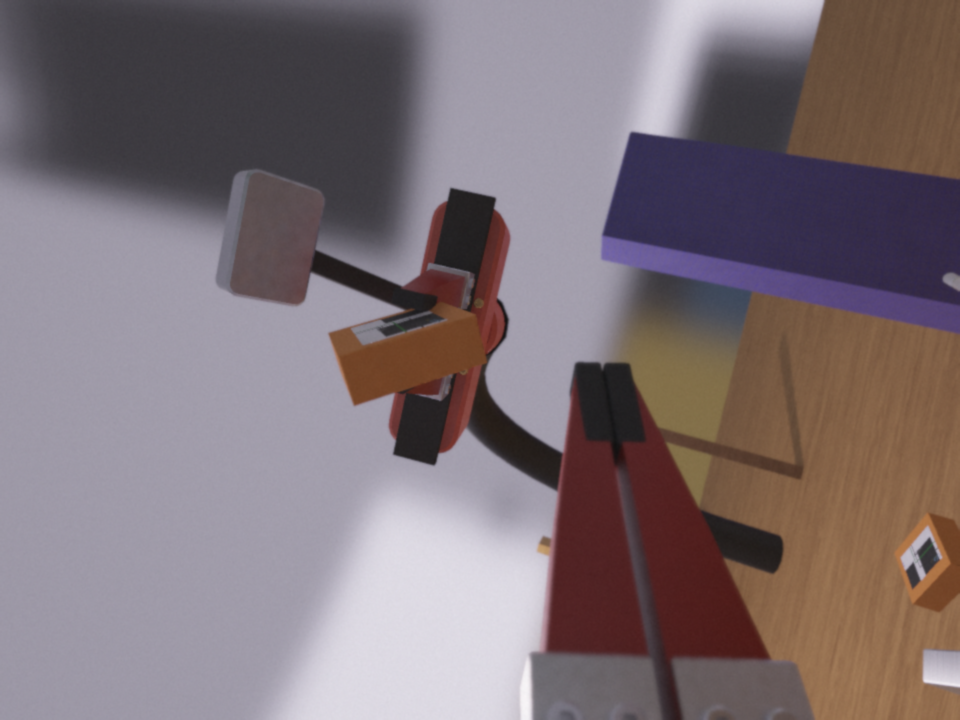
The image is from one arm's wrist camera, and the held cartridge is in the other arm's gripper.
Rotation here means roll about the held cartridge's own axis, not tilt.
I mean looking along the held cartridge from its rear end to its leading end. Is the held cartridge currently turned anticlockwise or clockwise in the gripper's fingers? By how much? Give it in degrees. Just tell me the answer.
Clockwise, 27°
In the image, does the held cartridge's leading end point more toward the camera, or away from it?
Toward
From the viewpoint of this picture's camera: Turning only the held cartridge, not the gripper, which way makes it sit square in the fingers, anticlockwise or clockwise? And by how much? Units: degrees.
Clockwise, 27°
